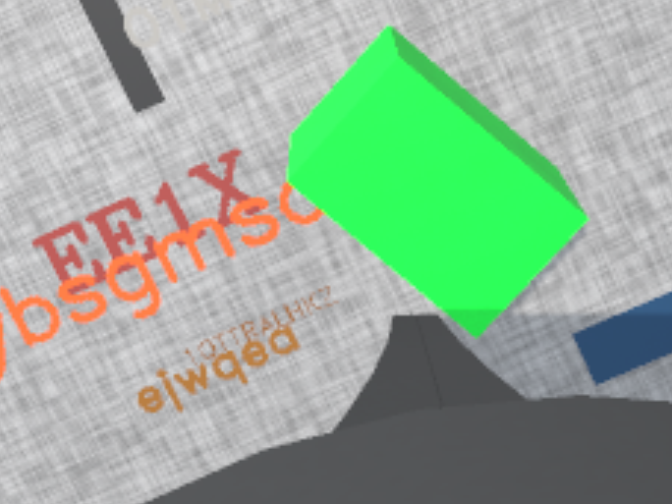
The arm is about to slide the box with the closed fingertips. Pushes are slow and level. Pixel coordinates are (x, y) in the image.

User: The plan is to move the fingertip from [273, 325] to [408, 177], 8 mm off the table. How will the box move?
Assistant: It slides along with almost no turn.
